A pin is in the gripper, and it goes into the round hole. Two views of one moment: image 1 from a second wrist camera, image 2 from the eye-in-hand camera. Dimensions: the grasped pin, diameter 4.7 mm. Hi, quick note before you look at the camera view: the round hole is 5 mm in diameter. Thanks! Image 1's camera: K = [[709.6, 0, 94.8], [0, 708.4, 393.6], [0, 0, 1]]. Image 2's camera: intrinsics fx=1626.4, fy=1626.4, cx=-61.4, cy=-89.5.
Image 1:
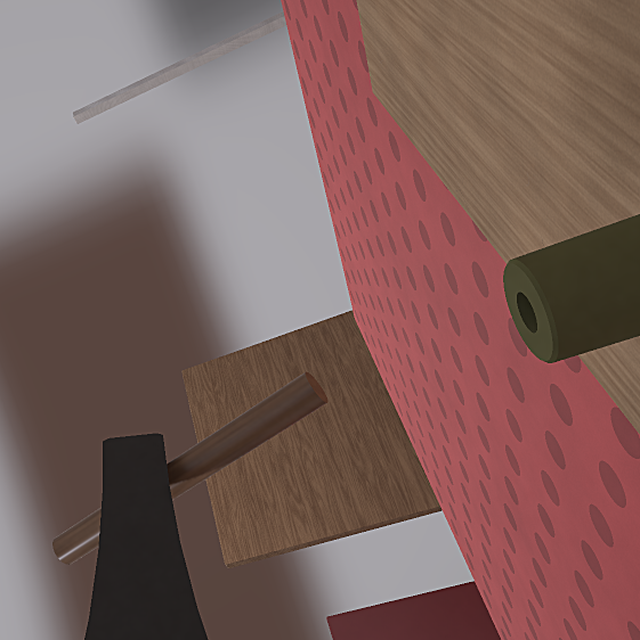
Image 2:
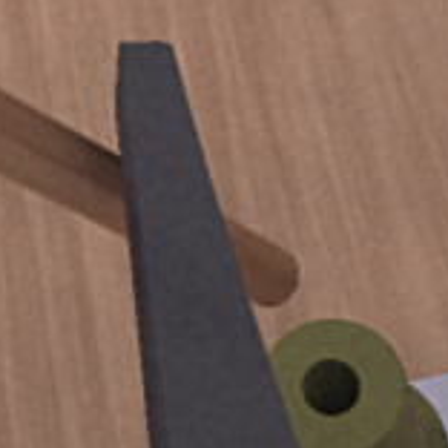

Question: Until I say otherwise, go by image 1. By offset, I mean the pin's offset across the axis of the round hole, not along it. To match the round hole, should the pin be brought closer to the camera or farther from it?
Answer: Closer
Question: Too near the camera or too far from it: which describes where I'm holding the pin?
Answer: Too far from it.
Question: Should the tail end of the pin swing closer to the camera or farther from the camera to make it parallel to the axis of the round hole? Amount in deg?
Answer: 13° closer
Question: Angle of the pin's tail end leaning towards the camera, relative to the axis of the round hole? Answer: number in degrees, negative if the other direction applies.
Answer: -13
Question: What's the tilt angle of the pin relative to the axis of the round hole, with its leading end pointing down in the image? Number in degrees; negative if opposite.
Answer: -15
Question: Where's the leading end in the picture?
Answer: (316, 387)
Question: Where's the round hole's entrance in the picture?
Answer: (526, 312)
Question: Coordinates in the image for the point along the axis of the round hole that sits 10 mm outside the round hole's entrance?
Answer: (435, 342)
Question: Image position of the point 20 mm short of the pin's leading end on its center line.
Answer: (192, 467)
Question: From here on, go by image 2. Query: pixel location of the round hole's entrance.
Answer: (331, 387)
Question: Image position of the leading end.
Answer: (270, 276)
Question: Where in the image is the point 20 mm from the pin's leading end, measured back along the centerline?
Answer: (126, 199)
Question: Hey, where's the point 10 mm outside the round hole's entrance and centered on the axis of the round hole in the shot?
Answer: (313, 345)
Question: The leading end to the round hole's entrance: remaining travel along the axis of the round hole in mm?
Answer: 24.3 mm
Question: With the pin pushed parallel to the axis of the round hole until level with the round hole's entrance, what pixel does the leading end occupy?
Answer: (319, 388)
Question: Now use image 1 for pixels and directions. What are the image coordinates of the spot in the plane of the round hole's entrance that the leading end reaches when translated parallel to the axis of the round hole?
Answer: (526, 317)
